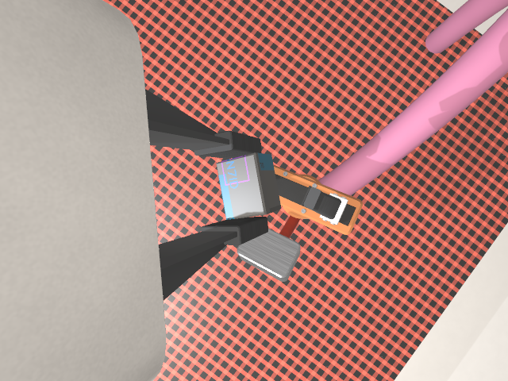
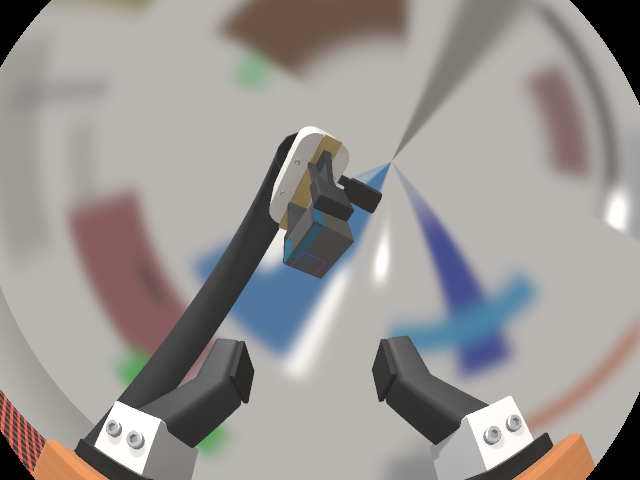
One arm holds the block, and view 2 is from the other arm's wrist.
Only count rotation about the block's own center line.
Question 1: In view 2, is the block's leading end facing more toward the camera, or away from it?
Toward
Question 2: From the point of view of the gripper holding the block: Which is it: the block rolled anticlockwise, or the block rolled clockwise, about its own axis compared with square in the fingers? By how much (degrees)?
Anticlockwise, 5°
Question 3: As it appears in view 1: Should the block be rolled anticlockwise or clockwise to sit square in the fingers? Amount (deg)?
Clockwise, 5°
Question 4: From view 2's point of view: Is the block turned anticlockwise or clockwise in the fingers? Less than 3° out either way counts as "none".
Clockwise
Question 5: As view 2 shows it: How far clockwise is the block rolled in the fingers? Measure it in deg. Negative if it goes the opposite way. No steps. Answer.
5
